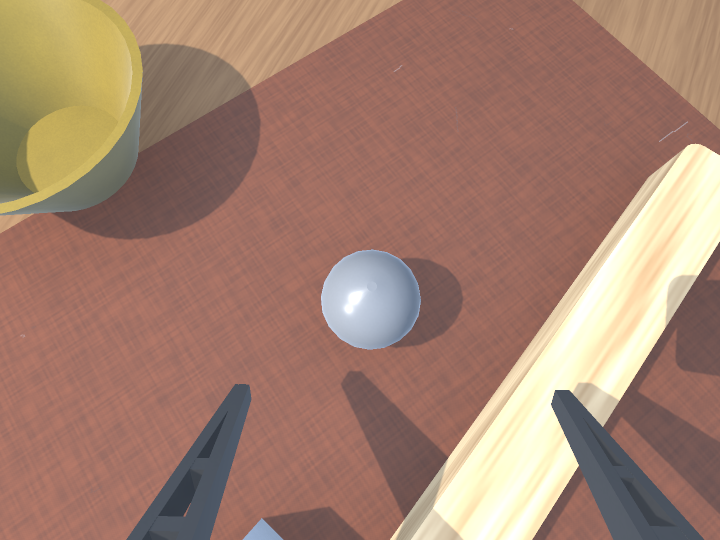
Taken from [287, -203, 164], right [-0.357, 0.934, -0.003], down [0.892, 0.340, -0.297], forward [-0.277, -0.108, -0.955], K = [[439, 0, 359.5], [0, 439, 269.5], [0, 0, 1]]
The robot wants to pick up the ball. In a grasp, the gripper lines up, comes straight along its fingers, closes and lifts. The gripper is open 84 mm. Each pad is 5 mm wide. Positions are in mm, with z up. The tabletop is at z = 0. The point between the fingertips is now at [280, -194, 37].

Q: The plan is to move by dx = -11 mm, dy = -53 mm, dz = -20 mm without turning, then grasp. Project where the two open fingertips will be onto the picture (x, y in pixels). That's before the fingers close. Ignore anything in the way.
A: [137, 306] and [384, 310]

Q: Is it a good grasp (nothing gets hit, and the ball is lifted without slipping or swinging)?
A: No
